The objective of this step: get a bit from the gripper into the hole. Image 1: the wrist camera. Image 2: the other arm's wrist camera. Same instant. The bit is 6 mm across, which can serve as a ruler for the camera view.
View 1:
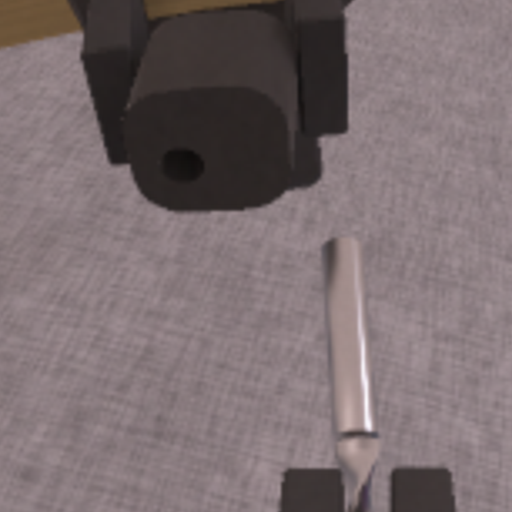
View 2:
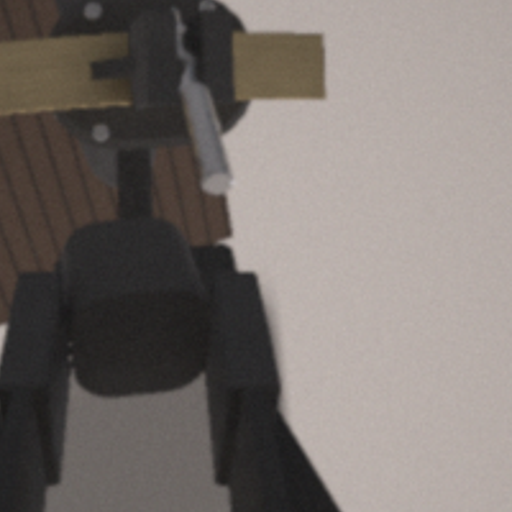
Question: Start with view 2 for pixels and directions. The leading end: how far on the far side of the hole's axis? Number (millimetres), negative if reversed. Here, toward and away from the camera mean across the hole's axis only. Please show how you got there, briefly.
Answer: Leading end at [218, 184], hole at [103, 263]
Gap along the axis ≈ 5.3 mm
Pushed straight in, it lands at [225, 198]
Its miss has a component of 24.2 px nearer to the camera
Scale that way ≈ 4.7 px/mm
Offset = 24.2 / 4.7 = 5.1 mm
Final answer: -5.1

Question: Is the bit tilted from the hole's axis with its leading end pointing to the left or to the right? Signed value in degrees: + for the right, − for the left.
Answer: -7

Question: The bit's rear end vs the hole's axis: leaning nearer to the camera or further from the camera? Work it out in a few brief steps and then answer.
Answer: Leading end at [218, 184]
50 mm back along its center line: [182, 49]
If it were straight, that would be at [167, 86]
The difference has a component of 32.4 px nearer to the camera
At about 3.83 px/mm, that's 32.4 / 3.83 = 8.5 mm
Its rear end leans asin(8.5 / 50) = 10° that way, so its leading end points further from the camera
Final answer: Nearer
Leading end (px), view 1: [341, 245]
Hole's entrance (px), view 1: [181, 165]
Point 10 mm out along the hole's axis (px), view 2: [97, 233]
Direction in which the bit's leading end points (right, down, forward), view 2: [0.08, 0.80, -0.59]
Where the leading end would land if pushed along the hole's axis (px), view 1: [342, 221]

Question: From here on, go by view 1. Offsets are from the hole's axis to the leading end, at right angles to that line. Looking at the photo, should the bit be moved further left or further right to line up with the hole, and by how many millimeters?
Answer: Further left, 23.3 mm

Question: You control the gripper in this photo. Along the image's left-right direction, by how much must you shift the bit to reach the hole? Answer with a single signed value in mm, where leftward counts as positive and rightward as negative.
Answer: +23.3 mm
